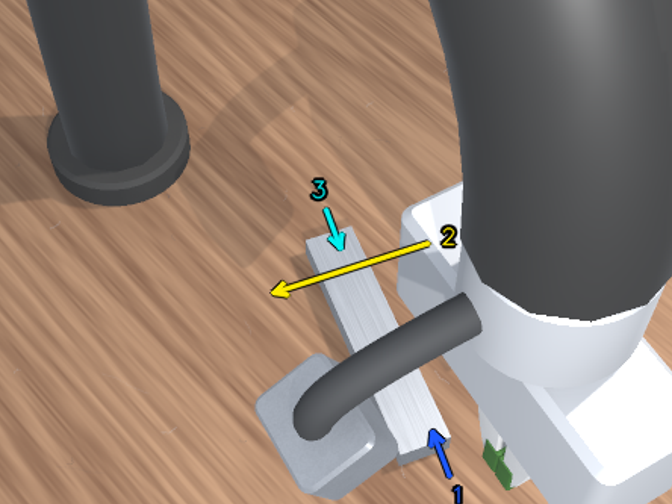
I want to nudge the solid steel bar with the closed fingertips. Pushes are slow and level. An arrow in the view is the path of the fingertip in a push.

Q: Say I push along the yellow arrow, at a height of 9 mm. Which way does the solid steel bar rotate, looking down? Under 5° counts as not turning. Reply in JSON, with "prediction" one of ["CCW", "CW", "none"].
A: {"prediction": "CCW"}
